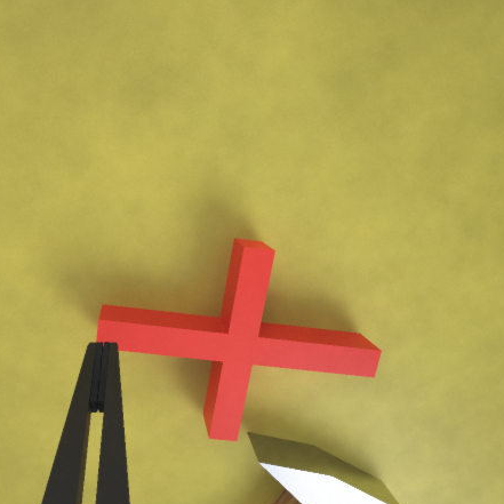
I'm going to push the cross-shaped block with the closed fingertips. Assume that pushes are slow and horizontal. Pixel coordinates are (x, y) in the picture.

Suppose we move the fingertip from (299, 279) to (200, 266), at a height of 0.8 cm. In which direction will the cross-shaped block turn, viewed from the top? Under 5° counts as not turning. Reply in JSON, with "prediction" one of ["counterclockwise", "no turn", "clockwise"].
{"prediction": "counterclockwise"}
